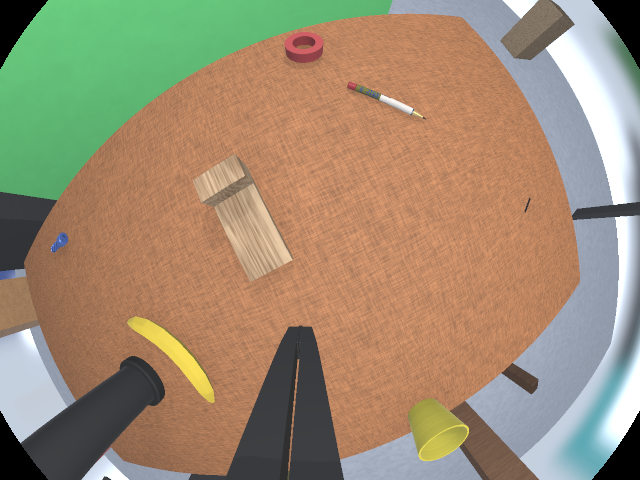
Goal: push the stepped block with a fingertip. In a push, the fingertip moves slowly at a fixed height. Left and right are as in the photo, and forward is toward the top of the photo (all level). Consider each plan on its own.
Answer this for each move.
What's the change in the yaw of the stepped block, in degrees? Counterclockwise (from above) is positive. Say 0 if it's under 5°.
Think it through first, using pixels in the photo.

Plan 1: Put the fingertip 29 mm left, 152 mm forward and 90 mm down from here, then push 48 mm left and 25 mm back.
Center of mass: (239, 209)
Path: (278, 148) to (233, 173)
Looking along the push, its line passes 34 mm right of the center of mass.
Pushing on the right turns it counterclockwise.
Answer: 18

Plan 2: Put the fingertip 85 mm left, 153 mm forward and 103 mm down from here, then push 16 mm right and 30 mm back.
Center of mass: (239, 209)
Path: (232, 155) to (243, 179)
Looking along the push, its line passes 18 mm left of the center of mass.
Pushing on the left turns it clockwise.
Answer: -16
